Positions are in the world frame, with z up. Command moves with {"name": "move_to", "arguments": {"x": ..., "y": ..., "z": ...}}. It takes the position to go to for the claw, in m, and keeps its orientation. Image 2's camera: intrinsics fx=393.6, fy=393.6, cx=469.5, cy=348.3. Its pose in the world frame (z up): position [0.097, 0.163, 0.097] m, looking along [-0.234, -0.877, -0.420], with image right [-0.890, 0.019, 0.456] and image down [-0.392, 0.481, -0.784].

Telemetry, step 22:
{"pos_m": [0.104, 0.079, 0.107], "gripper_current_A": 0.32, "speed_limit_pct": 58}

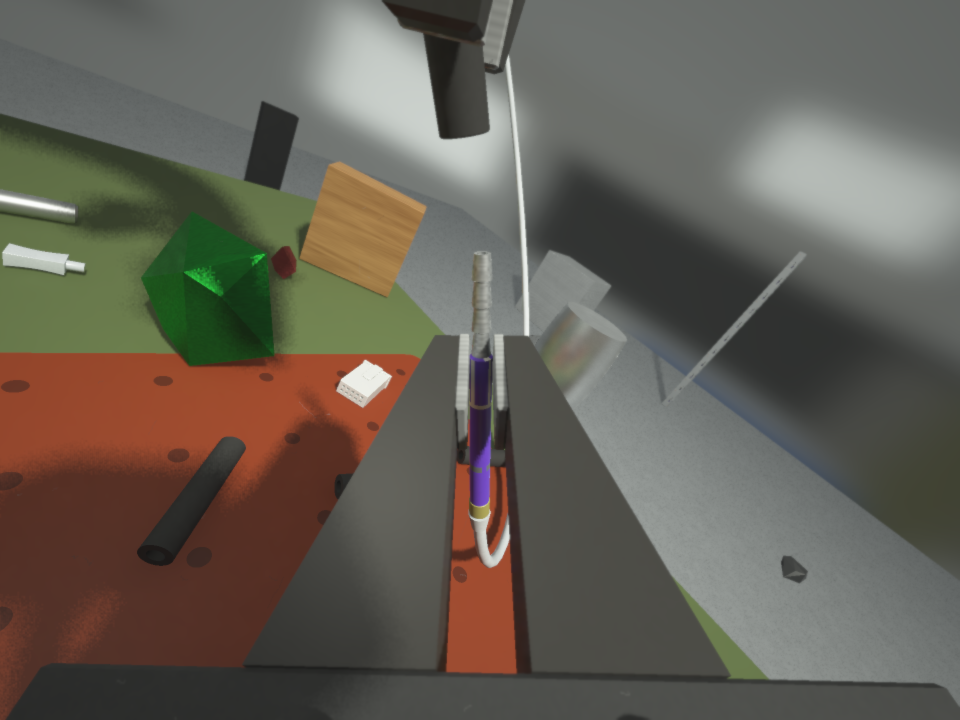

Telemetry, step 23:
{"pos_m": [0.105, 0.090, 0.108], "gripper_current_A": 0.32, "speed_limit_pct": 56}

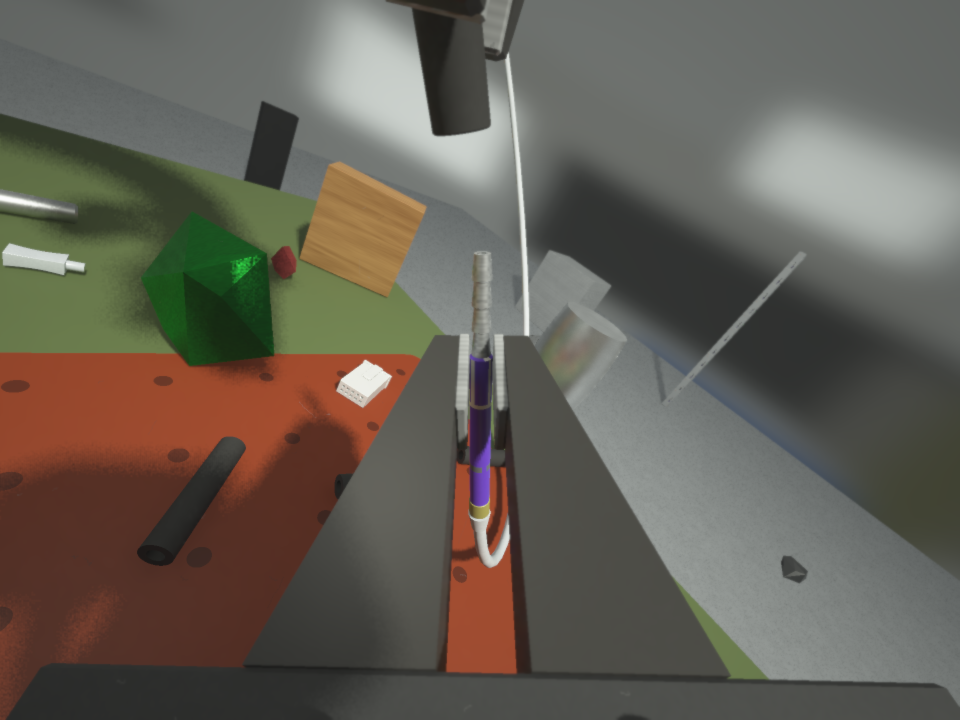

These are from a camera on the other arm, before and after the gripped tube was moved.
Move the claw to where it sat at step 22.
{"name": "move_to", "arguments": {"x": 0.104, "y": 0.079, "z": 0.107}}
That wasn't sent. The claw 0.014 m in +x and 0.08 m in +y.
{"name": "move_to", "arguments": {"x": 0.119, "y": 0.170, "z": 0.108}}
